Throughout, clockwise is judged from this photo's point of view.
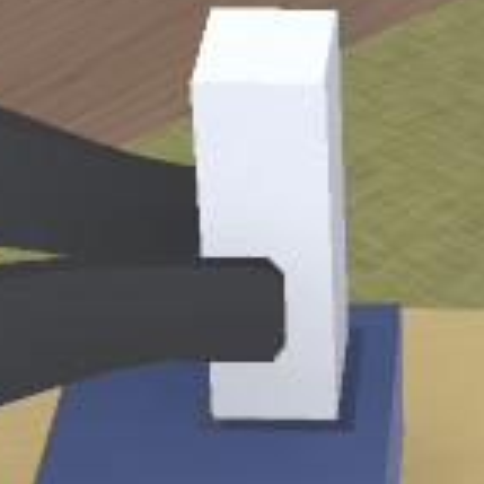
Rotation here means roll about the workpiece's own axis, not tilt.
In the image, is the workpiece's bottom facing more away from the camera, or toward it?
away
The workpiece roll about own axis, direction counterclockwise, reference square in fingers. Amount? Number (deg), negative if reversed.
0
